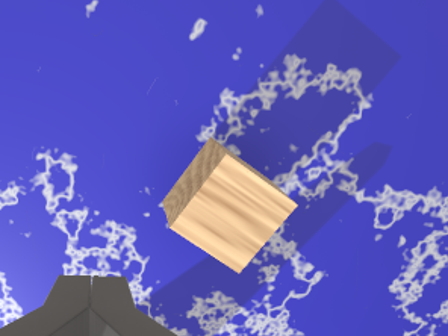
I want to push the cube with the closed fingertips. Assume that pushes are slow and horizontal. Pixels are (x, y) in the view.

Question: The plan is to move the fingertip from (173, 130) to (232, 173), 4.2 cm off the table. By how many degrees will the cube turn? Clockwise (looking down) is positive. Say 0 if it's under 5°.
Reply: 29
